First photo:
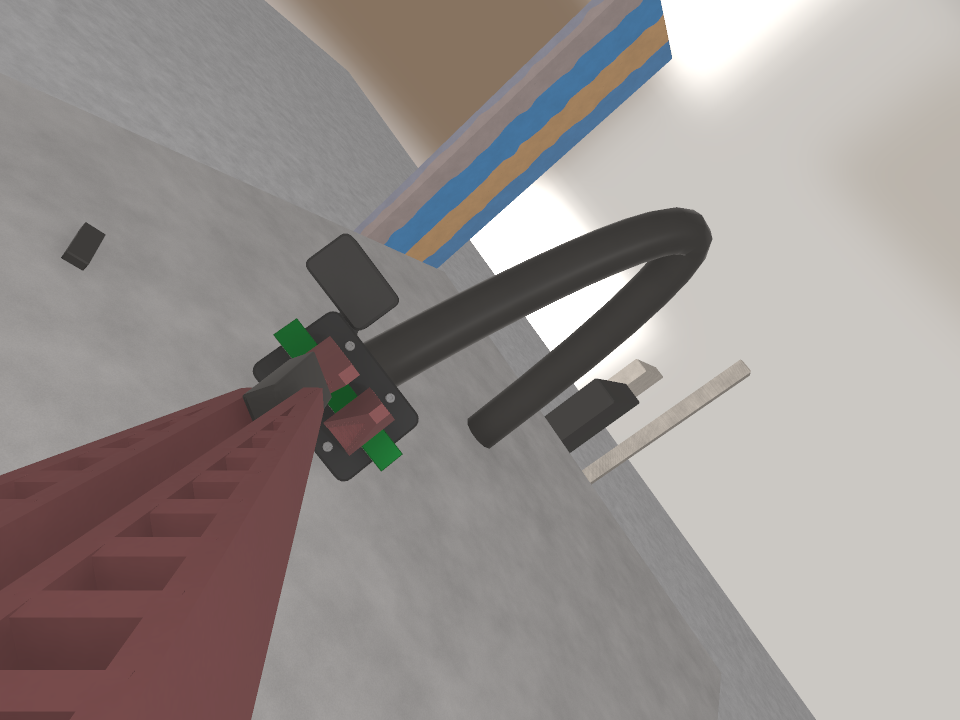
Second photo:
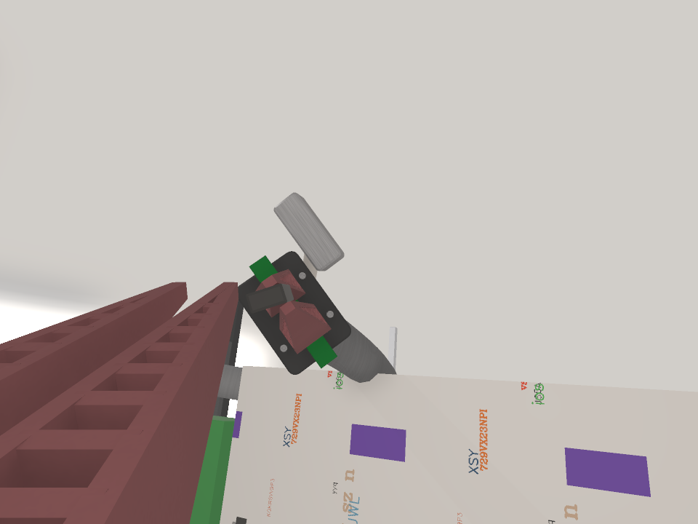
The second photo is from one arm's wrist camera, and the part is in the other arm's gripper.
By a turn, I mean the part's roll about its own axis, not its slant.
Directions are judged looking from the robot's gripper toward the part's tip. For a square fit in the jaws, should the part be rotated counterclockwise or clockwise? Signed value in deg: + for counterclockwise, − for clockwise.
-17.9
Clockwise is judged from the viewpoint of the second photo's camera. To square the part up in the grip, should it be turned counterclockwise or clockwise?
Counterclockwise
